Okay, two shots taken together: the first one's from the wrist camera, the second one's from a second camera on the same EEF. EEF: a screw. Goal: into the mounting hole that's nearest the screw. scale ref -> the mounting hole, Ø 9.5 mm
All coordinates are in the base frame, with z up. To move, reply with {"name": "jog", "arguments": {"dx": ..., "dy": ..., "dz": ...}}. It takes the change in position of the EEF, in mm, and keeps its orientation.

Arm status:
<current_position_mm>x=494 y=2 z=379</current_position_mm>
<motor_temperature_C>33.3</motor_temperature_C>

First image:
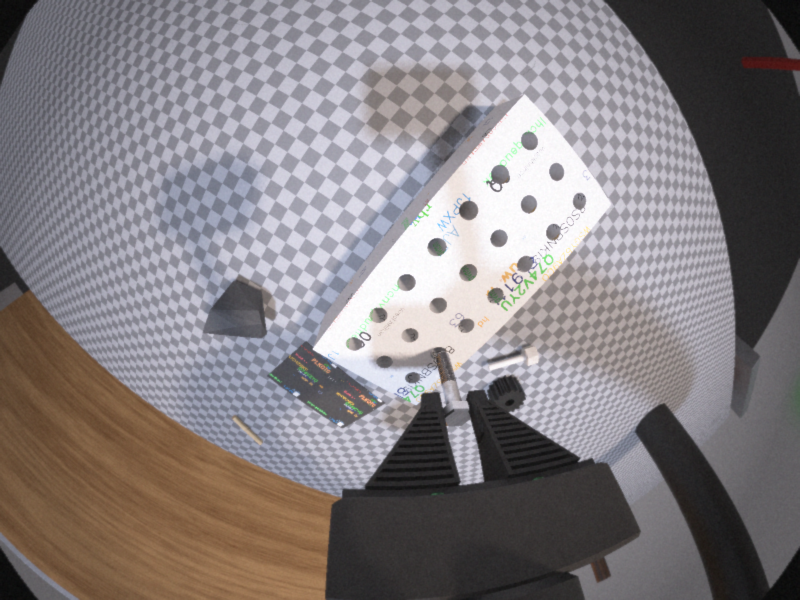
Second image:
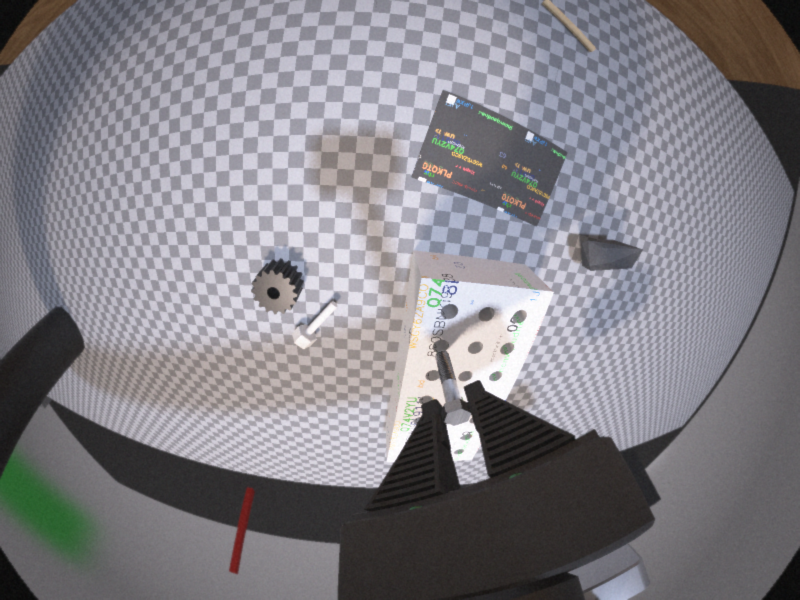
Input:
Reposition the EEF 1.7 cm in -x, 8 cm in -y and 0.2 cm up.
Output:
{"name": "jog", "arguments": {"dx": -17, "dy": -80, "dz": 2}}
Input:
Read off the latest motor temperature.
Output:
33.3 C
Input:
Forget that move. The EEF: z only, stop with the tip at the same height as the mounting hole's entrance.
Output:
{"name": "jog", "arguments": {"dx": 0, "dy": 0, "dz": -5}}
